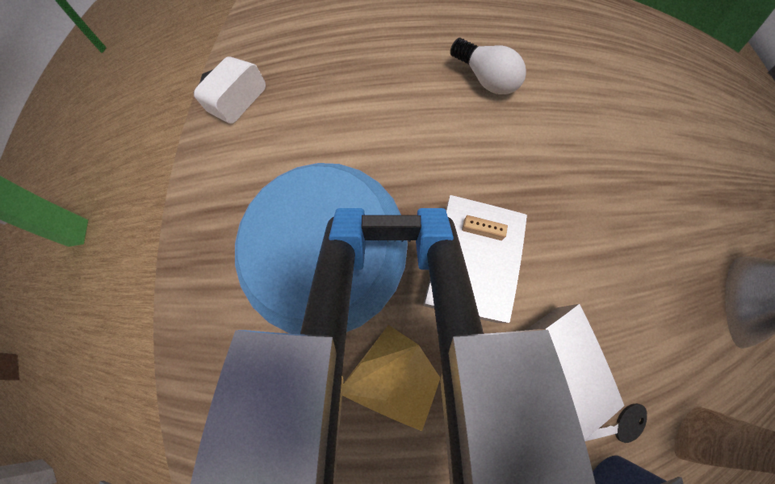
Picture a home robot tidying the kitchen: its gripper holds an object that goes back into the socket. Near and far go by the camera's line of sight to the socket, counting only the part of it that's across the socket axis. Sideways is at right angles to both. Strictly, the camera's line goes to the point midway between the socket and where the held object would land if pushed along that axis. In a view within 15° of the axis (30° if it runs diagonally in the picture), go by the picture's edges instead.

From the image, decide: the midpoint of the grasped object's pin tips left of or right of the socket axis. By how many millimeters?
left, 31.0 mm
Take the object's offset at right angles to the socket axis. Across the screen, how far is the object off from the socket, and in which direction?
31.0 mm to the left
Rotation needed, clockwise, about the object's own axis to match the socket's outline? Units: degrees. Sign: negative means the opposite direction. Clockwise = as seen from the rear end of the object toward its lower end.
15.0
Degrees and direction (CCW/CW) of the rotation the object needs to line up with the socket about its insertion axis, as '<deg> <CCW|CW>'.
15.0 CW
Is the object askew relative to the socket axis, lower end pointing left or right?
left
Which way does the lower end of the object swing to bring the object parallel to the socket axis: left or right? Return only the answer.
right
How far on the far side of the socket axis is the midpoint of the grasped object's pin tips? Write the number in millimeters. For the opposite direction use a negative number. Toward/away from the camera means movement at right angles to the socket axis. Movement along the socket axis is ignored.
-24.6
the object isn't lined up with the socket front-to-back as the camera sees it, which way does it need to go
back, away from the camera
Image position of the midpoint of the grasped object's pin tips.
(390, 240)
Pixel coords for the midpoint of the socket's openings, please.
(486, 225)
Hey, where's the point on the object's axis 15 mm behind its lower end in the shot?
(391, 227)
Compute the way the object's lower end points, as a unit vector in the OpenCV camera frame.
[0.00, 0.26, 0.96]
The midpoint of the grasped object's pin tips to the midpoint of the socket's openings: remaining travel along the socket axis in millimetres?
17.3 mm
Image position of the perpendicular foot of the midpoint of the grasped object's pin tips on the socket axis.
(498, 210)
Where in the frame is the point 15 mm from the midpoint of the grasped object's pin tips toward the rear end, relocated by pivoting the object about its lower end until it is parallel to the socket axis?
(388, 226)
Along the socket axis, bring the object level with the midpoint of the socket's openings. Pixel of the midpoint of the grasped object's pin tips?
(392, 252)
